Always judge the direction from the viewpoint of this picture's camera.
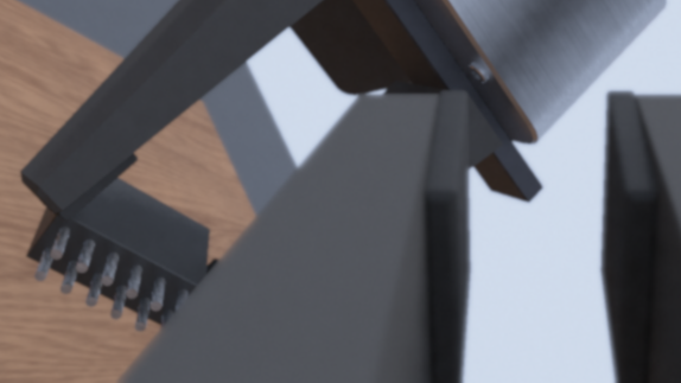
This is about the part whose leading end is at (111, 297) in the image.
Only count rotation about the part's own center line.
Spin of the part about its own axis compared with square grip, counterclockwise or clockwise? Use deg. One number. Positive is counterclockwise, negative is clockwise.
20
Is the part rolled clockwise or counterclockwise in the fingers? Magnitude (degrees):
20° counterclockwise
